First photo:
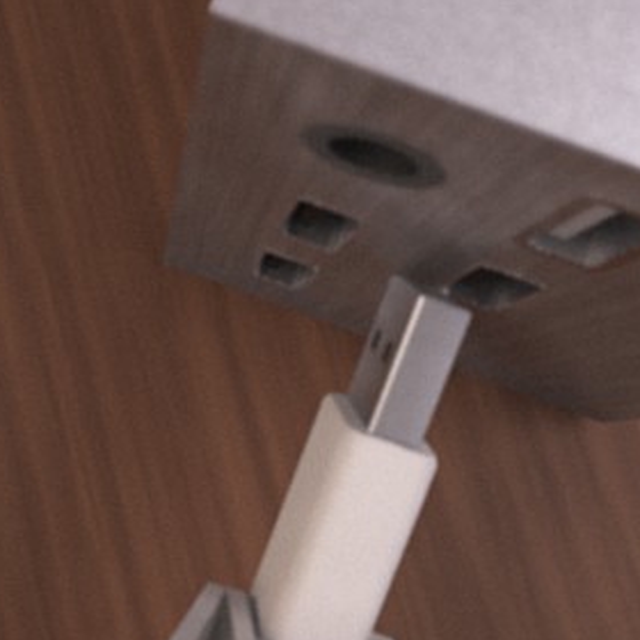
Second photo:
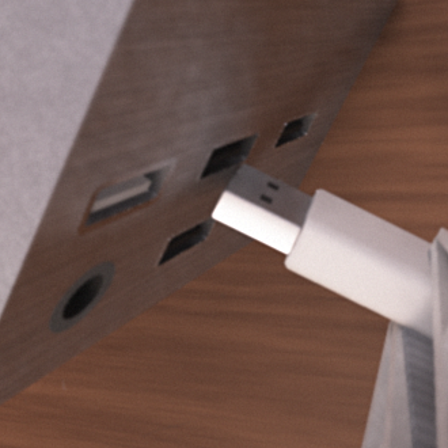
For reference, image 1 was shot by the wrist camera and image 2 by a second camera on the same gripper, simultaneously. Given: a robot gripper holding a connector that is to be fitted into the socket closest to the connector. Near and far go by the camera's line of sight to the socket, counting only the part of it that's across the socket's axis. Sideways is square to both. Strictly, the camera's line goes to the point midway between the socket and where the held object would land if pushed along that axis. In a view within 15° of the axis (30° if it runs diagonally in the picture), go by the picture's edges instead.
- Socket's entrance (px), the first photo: (489, 288)
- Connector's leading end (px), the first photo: (430, 291)
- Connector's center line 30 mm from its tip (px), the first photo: (306, 612)
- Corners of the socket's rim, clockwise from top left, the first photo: (439, 289), (482, 264), (545, 287), (494, 310)
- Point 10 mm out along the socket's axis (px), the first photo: (453, 401)
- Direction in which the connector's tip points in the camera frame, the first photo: [0.33, -0.93, -0.14]
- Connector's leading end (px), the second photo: (227, 188)
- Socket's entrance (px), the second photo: (230, 154)
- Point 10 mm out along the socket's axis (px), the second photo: (285, 193)
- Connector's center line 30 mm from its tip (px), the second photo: (411, 279)
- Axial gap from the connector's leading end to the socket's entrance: 1.9 mm
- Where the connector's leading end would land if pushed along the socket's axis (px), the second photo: (217, 180)
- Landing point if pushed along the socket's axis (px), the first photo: (437, 270)

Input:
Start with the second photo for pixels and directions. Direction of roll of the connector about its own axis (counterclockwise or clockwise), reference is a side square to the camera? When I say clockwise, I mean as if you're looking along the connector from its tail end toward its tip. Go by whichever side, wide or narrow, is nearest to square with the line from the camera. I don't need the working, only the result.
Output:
Counterclockwise

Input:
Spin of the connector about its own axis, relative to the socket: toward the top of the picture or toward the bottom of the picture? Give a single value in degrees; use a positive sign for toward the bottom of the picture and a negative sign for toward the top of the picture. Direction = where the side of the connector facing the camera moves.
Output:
-4

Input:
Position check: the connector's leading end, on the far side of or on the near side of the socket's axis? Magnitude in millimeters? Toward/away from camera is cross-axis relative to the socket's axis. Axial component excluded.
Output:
Far side, 2.2 mm

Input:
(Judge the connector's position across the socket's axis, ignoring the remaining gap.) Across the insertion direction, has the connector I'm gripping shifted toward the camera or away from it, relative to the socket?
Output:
It has shifted away from the camera.

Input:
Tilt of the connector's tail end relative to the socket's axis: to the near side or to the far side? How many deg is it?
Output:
Far side, 15°

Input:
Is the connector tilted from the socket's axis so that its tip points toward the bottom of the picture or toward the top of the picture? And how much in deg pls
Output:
Down, 9°

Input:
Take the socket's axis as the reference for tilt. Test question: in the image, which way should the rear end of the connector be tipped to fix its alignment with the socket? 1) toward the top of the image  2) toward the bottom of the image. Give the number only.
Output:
2

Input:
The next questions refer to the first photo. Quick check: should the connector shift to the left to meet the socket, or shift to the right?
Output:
It should shift to the right.

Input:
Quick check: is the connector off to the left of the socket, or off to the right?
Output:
It's off to the left.

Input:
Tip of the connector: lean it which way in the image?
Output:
Left
